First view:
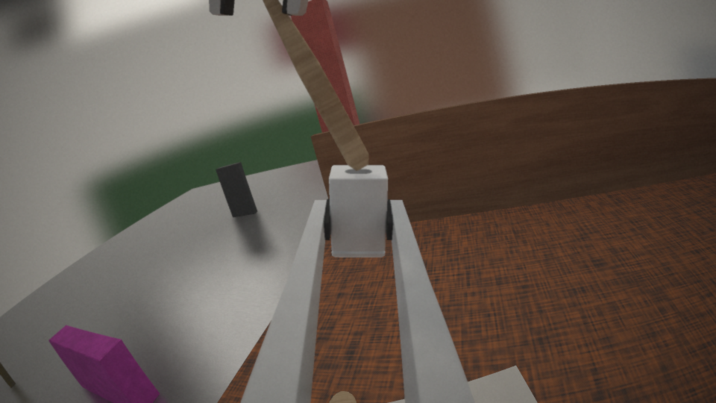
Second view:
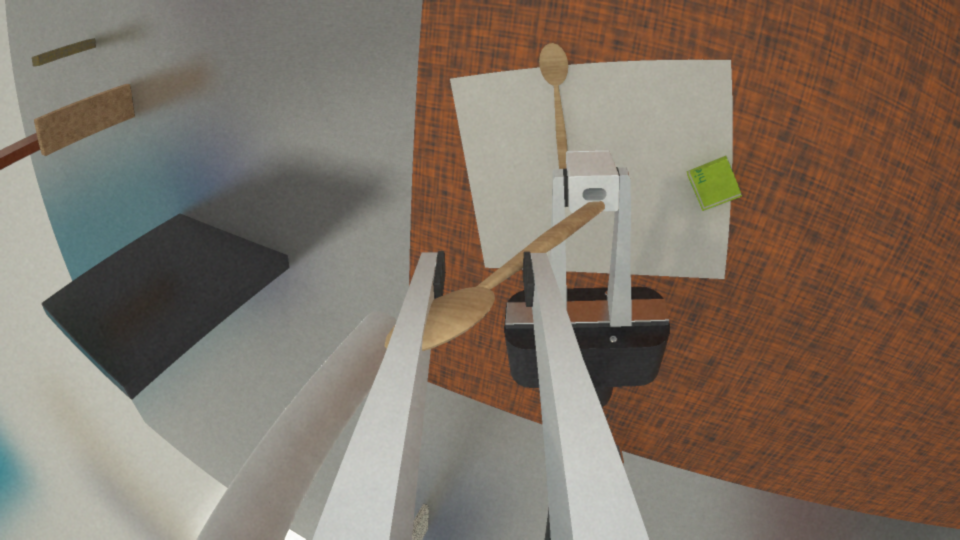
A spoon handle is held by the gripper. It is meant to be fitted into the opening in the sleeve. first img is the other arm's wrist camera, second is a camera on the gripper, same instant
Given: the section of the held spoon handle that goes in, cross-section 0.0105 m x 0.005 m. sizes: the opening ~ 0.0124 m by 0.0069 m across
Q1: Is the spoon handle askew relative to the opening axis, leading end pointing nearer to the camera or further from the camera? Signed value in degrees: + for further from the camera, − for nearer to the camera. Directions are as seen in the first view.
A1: -8
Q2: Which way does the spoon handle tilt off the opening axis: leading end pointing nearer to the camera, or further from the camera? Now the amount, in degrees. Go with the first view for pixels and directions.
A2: 8 degrees nearer
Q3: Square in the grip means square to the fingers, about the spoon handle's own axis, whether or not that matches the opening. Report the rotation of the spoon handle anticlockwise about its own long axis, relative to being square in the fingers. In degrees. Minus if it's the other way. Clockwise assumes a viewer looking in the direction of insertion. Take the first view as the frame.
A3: 18
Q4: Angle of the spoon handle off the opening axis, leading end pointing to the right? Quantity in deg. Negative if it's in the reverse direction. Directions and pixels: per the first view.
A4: 28
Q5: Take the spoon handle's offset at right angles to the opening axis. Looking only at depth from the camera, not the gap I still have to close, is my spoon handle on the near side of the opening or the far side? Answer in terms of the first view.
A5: It's on the near side.
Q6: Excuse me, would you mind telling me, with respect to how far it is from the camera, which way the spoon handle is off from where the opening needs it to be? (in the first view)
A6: Too near the camera
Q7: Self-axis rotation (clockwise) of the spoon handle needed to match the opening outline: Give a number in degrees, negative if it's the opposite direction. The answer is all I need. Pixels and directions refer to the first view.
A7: 13
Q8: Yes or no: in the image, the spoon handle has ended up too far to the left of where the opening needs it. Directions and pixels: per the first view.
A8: No
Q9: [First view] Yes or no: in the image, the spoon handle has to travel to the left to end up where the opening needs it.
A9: Yes
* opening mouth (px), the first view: x=358, y=171
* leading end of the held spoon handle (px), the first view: x=362, y=167
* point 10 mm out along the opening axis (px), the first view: x=358, y=150
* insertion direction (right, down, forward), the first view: [0.00, 0.92, 0.40]
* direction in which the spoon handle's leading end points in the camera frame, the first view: [0.47, 0.85, 0.23]
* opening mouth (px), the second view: x=594, y=194
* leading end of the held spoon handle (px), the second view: x=598, y=204
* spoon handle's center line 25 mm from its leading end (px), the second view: x=577, y=219
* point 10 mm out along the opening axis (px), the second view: x=596, y=203
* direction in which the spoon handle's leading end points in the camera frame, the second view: [0.60, -0.40, 0.69]
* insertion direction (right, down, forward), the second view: [0.14, -0.57, 0.81]
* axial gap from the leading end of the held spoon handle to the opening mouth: 3.1 mm
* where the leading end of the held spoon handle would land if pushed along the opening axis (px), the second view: x=598, y=201
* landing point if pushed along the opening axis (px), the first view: x=362, y=174
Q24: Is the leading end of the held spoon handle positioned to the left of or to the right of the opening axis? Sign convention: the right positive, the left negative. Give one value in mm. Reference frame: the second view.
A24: 1.0
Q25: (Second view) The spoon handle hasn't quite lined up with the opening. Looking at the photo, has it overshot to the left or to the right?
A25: It has overshot to the right.
